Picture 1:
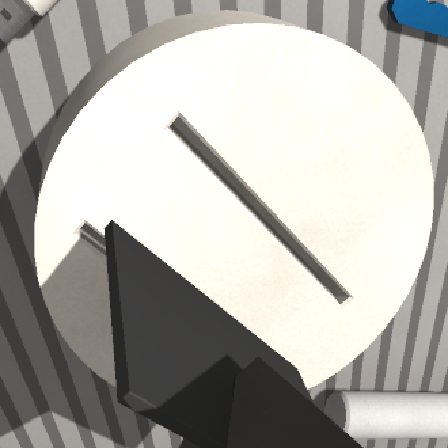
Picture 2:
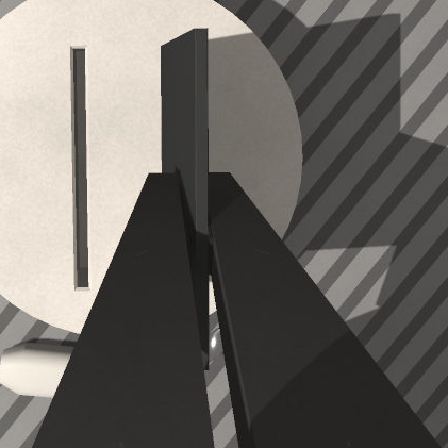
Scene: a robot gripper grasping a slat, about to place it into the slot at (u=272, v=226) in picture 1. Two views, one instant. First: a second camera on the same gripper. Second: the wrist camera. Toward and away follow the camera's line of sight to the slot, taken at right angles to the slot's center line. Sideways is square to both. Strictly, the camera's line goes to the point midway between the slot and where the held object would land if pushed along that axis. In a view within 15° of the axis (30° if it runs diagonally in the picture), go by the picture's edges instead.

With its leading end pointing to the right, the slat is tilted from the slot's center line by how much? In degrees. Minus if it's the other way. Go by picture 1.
2
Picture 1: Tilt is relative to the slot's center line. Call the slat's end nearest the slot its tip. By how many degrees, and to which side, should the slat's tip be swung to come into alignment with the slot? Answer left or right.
2 degrees, left
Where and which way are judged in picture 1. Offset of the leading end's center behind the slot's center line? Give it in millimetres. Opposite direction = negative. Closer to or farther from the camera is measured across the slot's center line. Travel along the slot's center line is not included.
6
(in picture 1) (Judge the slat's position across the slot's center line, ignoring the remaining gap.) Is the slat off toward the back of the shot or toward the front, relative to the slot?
Toward the back
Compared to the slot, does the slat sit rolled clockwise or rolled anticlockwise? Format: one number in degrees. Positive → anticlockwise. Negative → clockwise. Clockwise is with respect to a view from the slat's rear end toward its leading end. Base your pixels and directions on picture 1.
0
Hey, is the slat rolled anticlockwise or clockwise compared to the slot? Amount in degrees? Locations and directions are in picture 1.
0 degrees
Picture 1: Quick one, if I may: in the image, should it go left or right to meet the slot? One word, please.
right
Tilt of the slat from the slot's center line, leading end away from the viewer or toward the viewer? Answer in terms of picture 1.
toward
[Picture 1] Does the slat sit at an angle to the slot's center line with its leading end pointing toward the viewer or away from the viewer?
toward
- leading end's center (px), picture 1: (215, 308)
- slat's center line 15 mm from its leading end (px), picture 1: (229, 349)
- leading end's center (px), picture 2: (166, 171)
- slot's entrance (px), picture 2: (80, 170)
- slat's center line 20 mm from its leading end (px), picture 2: (178, 181)
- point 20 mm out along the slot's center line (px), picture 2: (77, 181)
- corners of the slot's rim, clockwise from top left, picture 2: (72, 48), (84, 48), (88, 288), (77, 288)
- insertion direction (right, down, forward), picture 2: [-0.01, -0.09, 1.00]
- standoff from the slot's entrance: 8 mm
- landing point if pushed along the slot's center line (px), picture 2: (163, 167)
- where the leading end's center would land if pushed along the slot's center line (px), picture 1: (208, 291)
